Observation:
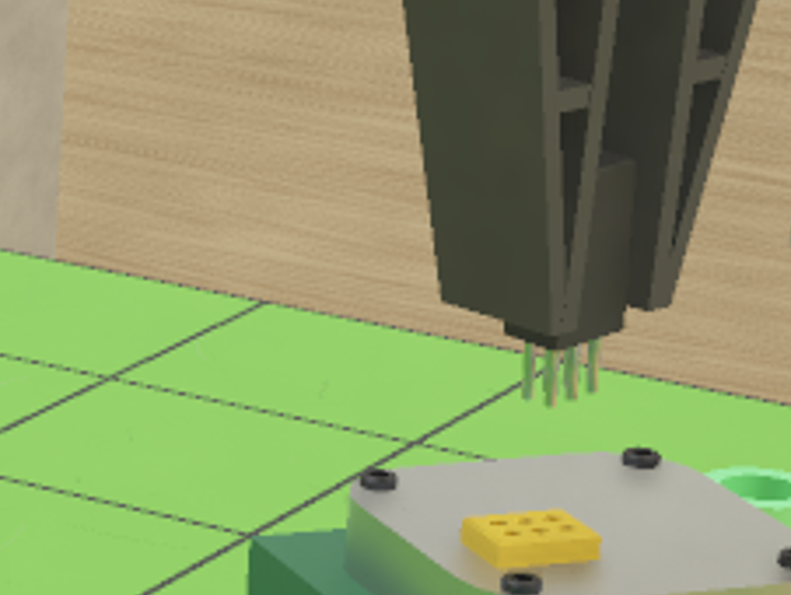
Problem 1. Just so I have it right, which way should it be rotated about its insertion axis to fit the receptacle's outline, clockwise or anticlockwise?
Clockwise

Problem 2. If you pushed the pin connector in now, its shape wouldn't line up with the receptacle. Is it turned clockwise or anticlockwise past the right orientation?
It's turned anticlockwise past it.

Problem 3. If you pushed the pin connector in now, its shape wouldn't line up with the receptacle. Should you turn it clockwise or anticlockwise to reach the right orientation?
Turn it clockwise.

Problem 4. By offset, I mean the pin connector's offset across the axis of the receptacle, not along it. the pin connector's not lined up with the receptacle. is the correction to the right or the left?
to the left
